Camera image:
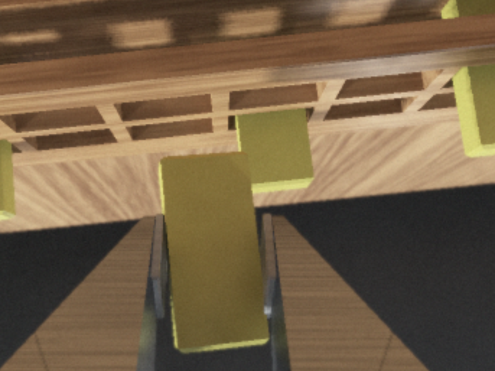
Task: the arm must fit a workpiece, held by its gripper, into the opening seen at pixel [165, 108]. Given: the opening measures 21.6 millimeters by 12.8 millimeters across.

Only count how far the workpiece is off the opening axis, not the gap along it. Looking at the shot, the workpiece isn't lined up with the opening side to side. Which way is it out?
Right
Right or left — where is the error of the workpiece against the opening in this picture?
Right
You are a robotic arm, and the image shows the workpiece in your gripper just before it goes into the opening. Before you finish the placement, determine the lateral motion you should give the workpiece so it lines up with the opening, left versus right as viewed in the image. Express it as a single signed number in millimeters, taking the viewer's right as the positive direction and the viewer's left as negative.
-7 mm
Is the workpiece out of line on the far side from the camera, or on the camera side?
On the camera side, 15 mm.
